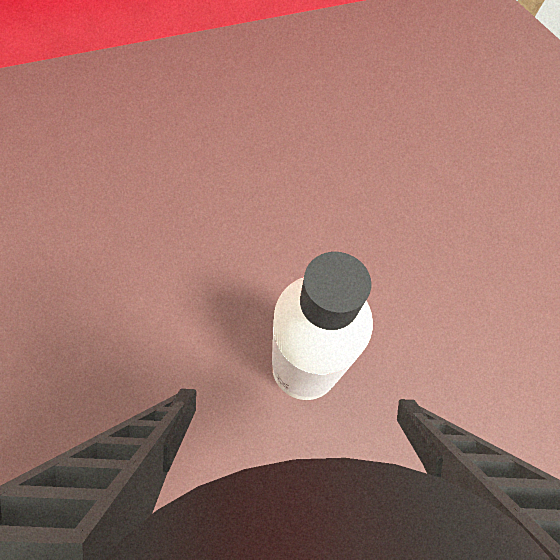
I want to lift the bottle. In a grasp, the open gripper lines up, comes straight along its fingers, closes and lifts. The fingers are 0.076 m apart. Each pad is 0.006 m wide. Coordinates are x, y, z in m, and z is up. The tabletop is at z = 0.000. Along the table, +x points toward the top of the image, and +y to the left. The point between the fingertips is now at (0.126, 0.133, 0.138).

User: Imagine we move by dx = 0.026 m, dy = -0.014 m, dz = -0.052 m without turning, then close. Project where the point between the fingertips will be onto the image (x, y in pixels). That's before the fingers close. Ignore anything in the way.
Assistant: (316, 368)

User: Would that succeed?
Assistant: No

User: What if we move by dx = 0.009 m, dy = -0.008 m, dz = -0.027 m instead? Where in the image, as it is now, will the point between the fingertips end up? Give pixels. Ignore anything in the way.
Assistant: (309, 391)

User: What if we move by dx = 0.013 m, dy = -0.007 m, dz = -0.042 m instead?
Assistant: (305, 390)

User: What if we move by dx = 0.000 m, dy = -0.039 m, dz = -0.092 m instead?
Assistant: (351, 426)

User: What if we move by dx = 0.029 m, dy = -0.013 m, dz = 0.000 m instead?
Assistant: (327, 331)
